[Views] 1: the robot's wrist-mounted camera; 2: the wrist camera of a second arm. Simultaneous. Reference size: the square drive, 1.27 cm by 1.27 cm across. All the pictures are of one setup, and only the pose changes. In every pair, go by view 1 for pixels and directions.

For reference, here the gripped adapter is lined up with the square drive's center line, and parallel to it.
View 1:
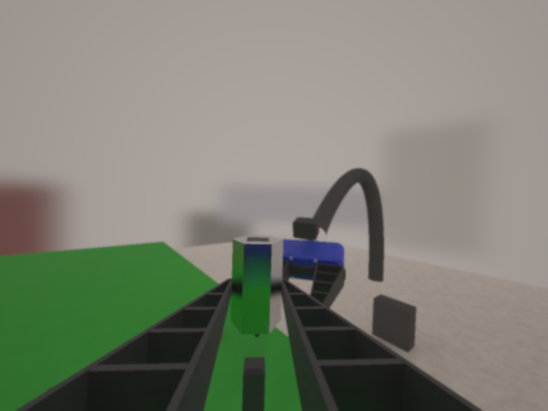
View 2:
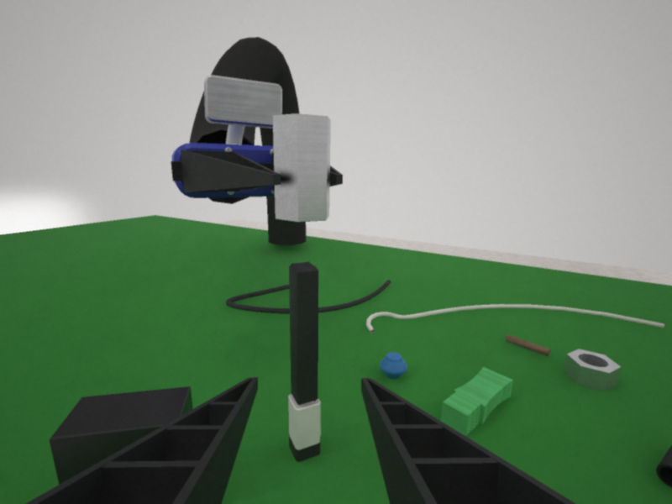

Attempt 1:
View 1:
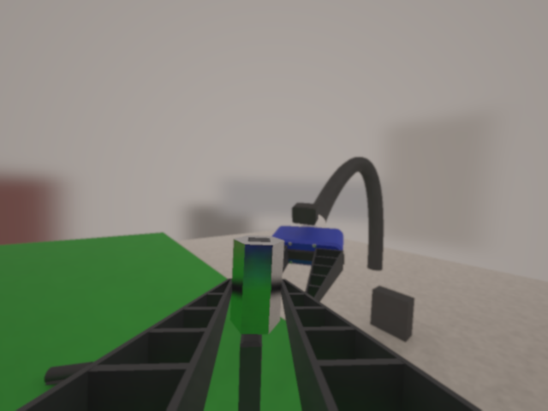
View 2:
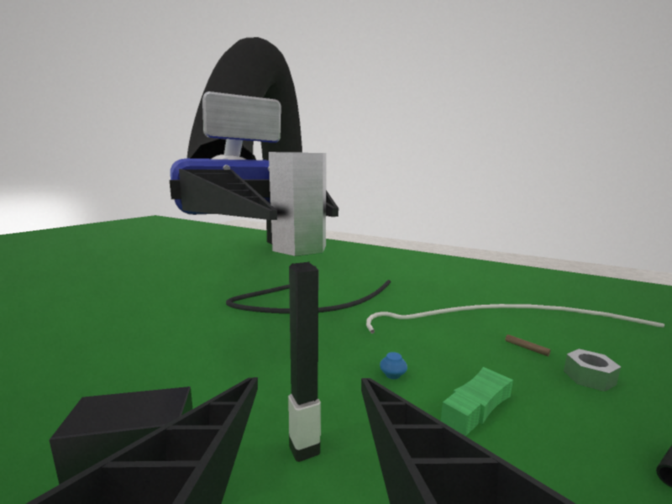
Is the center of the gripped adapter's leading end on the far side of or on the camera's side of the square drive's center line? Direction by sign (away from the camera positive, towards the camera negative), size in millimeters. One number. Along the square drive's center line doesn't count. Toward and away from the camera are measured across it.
0
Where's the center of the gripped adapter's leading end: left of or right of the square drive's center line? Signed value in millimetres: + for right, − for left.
+2
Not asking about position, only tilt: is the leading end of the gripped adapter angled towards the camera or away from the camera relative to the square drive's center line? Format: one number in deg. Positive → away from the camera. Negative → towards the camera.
-1

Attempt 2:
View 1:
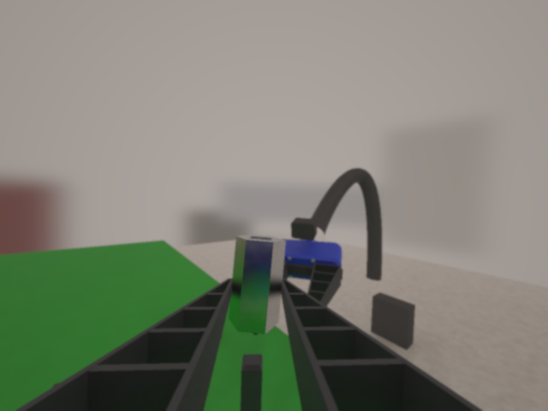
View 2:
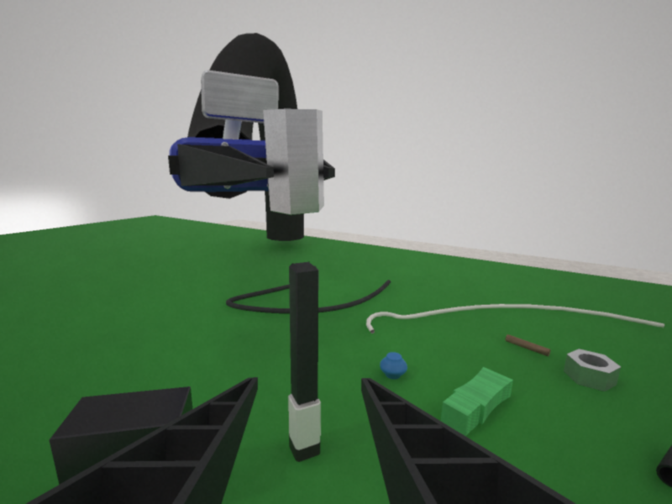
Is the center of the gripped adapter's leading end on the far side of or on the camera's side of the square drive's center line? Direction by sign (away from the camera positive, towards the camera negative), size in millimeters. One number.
-8
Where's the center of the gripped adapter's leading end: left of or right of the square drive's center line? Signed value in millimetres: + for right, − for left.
0
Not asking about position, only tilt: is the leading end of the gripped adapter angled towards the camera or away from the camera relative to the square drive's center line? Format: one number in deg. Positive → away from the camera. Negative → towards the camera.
-4

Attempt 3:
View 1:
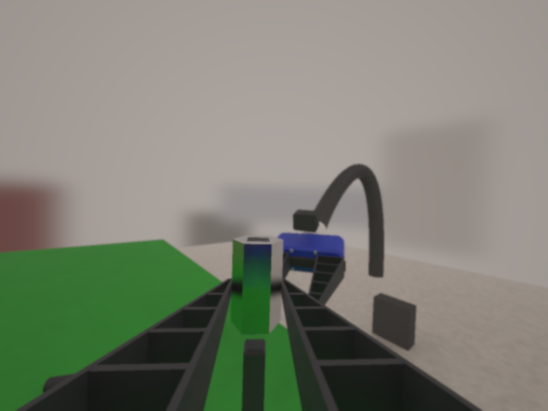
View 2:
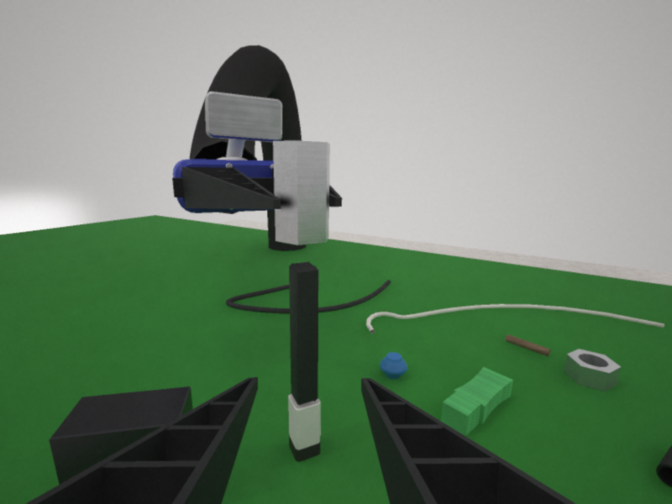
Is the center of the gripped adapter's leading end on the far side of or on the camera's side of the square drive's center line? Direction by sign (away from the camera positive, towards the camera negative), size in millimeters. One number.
0
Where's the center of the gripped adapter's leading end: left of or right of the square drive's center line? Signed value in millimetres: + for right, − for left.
0
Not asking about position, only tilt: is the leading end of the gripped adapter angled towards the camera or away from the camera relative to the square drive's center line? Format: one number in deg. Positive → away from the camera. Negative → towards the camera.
0

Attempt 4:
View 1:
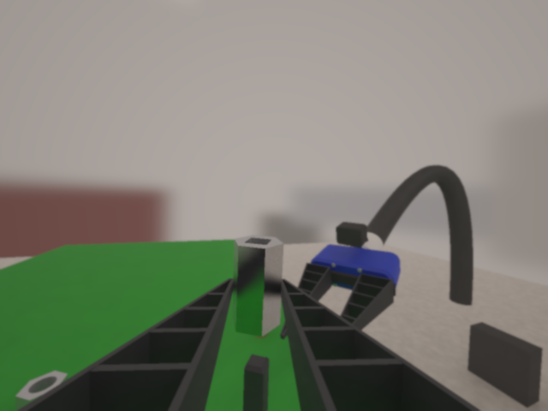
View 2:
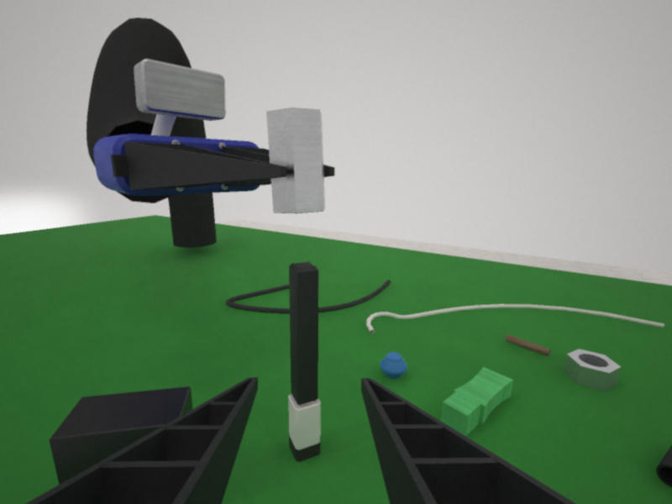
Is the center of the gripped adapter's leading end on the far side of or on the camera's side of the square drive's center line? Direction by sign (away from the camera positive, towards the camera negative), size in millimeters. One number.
-5
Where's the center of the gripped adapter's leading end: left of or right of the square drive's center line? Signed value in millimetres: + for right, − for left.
-2
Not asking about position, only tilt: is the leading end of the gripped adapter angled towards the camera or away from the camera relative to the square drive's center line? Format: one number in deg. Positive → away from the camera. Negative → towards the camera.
+4

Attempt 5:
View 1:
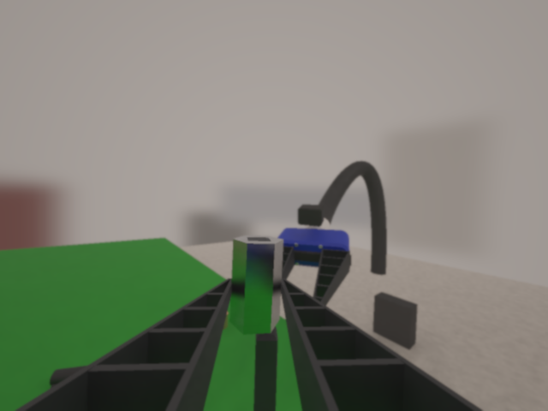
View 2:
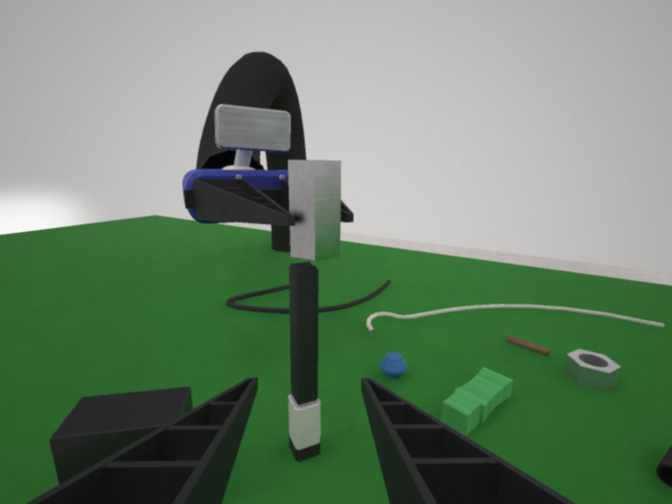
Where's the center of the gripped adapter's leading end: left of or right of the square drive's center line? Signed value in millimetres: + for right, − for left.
-7
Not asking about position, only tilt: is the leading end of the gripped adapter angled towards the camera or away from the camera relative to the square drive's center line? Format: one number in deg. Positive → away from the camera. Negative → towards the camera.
-1
